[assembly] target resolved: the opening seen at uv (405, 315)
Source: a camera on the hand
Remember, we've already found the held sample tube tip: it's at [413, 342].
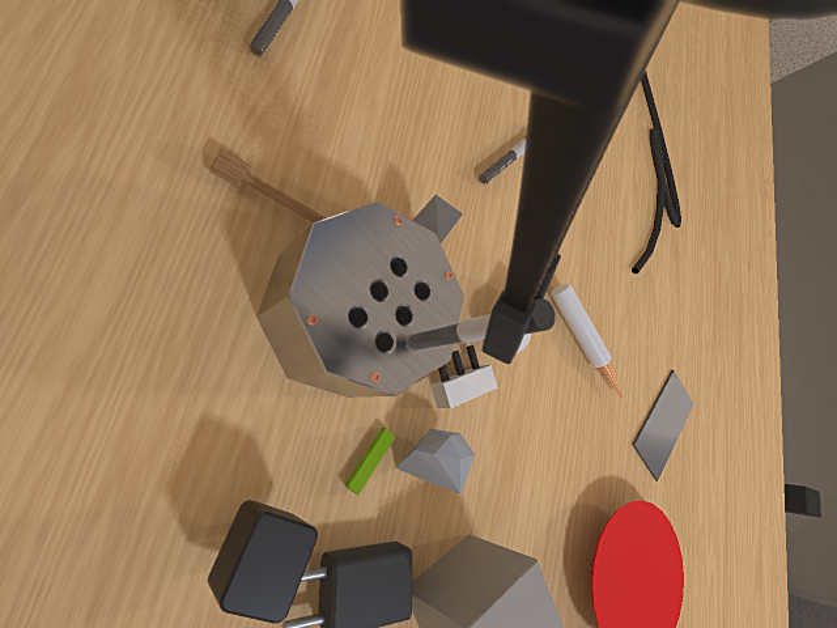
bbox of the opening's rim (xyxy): [397, 305, 413, 324]
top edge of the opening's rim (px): [403, 305]
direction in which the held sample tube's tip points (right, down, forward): [-0.53, 0.16, 0.84]
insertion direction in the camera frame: [-0.53, 0.16, 0.83]
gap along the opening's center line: 0.4 cm
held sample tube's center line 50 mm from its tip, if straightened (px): [487, 327]
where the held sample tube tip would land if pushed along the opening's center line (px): [408, 343]
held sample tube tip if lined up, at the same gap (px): [409, 313]
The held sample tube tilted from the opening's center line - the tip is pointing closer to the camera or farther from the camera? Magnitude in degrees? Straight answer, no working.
farther, 0.3 degrees
